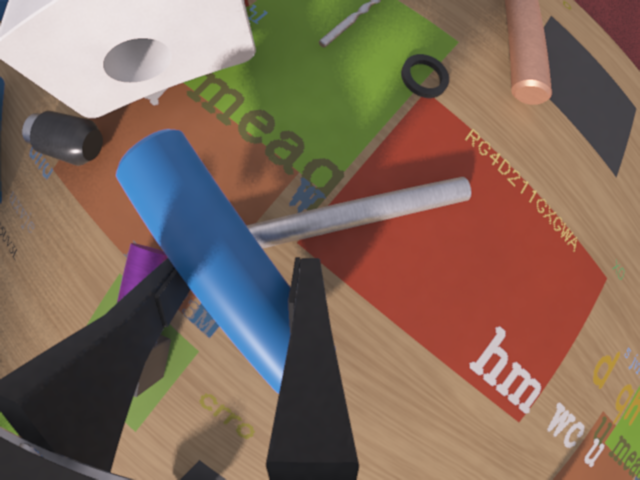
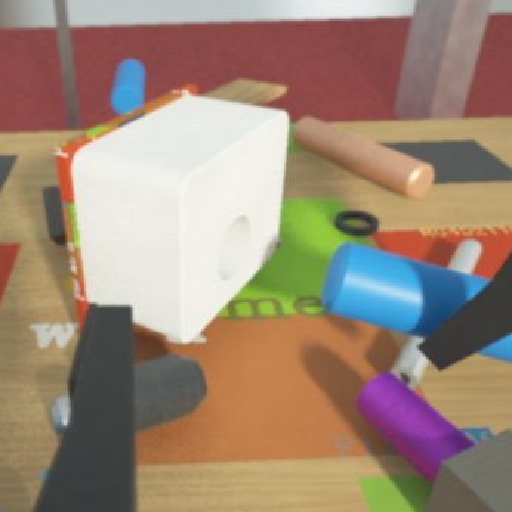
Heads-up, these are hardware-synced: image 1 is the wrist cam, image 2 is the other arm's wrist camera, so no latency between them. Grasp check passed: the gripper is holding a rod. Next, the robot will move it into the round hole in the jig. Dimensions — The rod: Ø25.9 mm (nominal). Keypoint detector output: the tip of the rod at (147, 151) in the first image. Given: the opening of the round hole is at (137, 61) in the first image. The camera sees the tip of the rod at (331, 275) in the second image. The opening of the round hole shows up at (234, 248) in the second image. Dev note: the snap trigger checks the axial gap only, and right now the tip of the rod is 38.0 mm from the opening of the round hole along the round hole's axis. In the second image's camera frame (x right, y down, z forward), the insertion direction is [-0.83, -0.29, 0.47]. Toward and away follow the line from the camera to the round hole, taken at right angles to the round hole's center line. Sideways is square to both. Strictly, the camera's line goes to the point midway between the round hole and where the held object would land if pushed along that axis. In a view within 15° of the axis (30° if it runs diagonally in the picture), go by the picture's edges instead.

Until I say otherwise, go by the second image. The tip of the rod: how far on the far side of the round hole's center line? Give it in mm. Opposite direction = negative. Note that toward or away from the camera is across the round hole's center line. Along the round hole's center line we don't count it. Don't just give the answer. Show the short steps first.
The second image: leading end at (331, 275), round hole at (234, 248)
The first image: leading end at (147, 151), round hole at (137, 61)
Let g be the gap along the axis, d the offset away from the second image's camera, and s the offset downward in the second image
s ≈ -0.5 mm
In the second image it looks 35.5 mm out along the axis: 0.92 g + 0.38 d = 35.5
In the first image it looks 1.2 mm across the axis (right is positive): 0.99 d - 0.15 s = 1.2
Solving: g = 38.1 mm, d = 1.1 mm
Answer: 1.1
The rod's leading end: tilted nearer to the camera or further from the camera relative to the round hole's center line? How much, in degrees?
23 deg nearer
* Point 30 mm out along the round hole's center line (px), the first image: (141, 130)
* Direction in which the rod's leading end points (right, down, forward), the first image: [-0.57, -0.81, -0.15]
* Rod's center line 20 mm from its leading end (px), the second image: (387, 290)
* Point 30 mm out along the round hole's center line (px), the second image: (308, 270)
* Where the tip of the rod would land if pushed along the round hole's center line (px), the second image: (236, 247)
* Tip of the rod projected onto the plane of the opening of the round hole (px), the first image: (140, 60)
